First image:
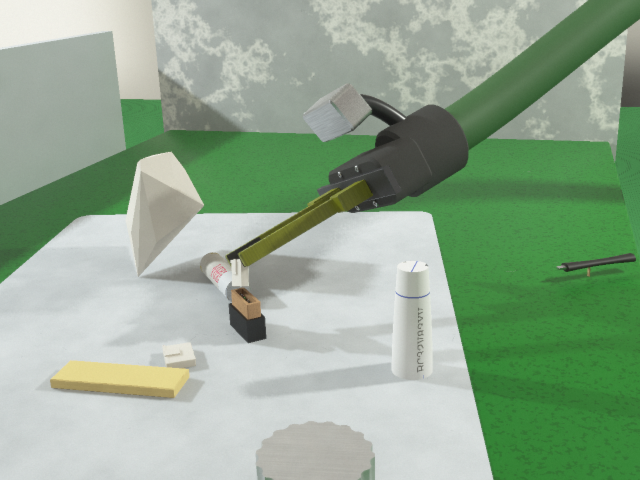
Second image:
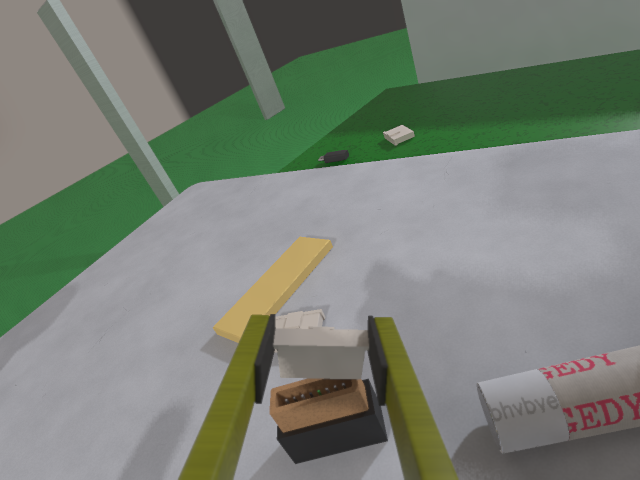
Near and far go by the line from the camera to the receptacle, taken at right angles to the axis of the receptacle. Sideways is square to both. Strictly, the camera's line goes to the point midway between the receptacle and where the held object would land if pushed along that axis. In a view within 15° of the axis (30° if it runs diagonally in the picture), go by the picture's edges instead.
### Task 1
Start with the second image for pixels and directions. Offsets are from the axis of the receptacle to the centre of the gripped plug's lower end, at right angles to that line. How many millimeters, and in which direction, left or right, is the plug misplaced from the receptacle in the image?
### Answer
5.3 mm, right
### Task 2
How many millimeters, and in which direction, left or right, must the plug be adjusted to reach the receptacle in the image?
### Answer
5.3 mm, left
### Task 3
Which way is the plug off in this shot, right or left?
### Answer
It's off to the right.
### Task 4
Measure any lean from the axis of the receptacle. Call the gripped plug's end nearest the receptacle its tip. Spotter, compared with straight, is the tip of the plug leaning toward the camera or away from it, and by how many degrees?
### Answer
Away from the camera, 16°
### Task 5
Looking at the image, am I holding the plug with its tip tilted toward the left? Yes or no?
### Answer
Yes
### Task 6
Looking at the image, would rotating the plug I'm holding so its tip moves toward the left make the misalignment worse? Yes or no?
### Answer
Yes
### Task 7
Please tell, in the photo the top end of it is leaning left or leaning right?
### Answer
right
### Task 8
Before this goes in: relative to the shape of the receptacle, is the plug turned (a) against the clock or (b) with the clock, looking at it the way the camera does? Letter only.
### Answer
b
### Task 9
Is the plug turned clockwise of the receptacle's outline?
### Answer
Yes.
